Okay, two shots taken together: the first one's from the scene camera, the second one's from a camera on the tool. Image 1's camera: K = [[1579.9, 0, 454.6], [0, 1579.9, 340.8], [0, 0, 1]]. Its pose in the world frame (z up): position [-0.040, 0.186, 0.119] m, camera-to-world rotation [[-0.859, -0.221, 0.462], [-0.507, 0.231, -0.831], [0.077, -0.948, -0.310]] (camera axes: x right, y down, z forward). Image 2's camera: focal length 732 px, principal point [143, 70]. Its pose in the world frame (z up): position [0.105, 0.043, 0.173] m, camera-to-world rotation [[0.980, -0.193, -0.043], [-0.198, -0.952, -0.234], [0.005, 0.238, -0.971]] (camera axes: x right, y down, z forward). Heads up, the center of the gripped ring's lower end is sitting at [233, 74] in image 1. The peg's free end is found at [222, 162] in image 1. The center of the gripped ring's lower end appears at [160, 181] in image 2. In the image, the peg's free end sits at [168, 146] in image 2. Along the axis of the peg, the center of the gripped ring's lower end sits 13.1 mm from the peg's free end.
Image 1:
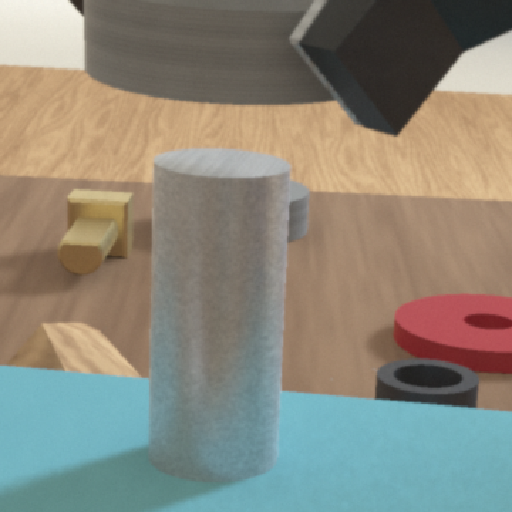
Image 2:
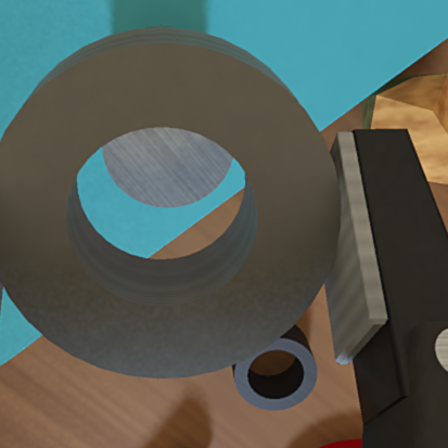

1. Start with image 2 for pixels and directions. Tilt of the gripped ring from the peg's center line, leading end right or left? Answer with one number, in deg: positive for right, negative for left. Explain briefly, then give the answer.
Leading end at [160, 181]
10 mm back along its center line: [161, 211]
If it were straight, that would be at [163, 214]
The difference has a component of 1.5 px left
At about 8.4 px/mm, that's 1.5 / 8.4 = 0.2 mm
Its rear end leans asin(0.2 / 10) = 1° that way, so its leading end points right
So: +1
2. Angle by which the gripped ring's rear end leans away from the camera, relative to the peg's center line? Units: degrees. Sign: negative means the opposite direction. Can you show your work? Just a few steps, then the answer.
If it were straight, the gripped ring would be seen about 22° from end-on
It's seen about 21° from end-on
Its rear end leans 22 - 21 = 1° towards the camera, so its leading end points away from the camera
So: -1
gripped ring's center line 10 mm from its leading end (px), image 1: [234, 3]
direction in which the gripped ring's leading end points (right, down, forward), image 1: [-0.07, 0.94, 0.35]
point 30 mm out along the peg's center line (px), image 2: [178, 239]
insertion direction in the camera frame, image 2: [0.00, -0.24, 0.97]
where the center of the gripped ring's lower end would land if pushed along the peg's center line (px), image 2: [158, 147]
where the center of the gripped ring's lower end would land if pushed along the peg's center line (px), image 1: [230, 164]
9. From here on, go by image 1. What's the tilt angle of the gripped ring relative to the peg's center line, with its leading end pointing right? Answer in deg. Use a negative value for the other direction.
+1
